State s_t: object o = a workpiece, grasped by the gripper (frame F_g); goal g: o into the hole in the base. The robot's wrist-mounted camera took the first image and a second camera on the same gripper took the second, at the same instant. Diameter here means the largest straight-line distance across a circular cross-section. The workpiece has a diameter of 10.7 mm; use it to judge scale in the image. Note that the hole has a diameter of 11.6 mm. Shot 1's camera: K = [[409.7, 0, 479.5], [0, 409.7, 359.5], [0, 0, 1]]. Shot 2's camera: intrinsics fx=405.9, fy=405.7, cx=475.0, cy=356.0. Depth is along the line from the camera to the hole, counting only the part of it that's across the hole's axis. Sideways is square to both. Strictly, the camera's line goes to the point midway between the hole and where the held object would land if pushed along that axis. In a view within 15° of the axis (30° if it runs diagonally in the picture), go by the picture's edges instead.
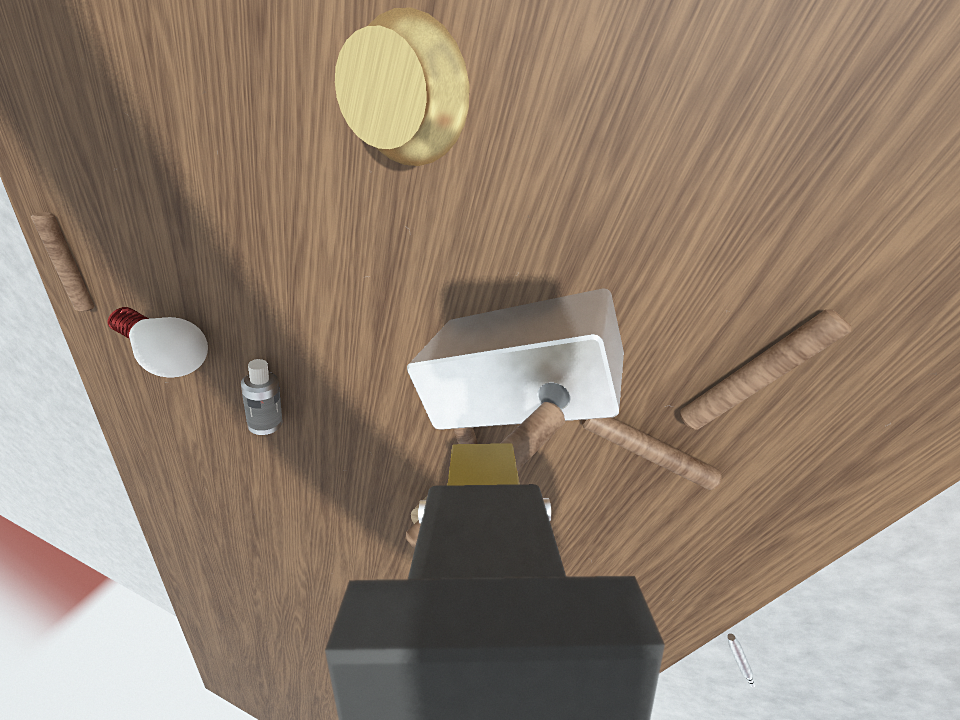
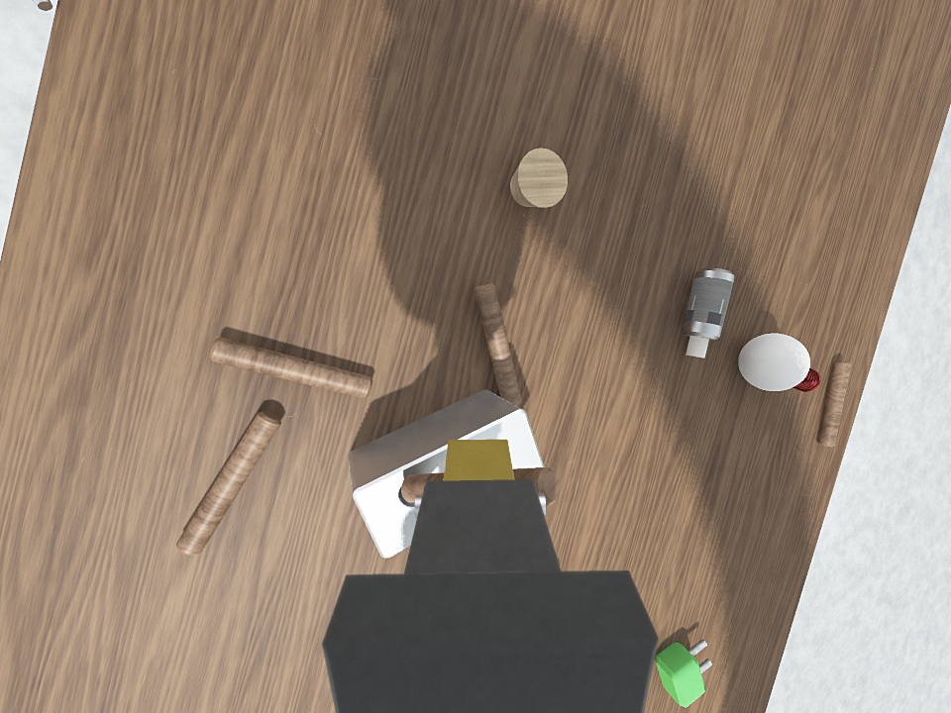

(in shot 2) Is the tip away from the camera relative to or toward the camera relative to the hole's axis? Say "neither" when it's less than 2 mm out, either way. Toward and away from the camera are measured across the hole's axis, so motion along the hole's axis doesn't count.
Toward
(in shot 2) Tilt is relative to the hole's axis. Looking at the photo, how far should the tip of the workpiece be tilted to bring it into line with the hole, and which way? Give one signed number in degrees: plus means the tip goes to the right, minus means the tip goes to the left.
33.8°
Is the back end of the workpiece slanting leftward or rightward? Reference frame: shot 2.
It slants rightward.
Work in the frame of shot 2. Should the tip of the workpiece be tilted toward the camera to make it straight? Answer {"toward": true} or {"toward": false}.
{"toward": true}
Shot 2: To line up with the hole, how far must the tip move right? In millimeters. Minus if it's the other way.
0.4
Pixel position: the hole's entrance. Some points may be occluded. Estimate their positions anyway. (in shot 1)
(553, 396)
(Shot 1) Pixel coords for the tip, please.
(555, 411)
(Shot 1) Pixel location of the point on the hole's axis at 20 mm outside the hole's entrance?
(542, 431)
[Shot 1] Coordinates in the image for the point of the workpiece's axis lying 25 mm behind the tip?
(508, 457)
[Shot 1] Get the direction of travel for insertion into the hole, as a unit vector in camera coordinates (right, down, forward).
[0.32, -0.49, 0.81]
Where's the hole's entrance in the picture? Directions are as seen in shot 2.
(413, 493)
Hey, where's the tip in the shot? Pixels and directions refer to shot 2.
(410, 488)
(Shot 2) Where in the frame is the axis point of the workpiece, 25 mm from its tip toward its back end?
(453, 487)
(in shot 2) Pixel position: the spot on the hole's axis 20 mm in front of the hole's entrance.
(423, 517)
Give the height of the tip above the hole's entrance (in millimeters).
3.3
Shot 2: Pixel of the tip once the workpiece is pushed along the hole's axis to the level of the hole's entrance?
(408, 484)
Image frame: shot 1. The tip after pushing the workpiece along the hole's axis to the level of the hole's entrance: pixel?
(557, 405)
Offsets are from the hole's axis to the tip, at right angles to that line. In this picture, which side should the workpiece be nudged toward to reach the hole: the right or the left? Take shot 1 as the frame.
It should be nudged toward the left.
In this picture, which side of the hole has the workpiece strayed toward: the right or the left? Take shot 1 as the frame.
It has strayed toward the right.
